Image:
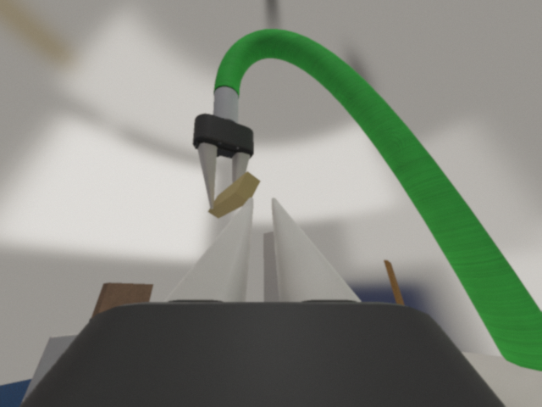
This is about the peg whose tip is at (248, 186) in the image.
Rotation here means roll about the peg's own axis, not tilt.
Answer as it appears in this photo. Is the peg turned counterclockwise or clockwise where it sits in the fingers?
Clockwise
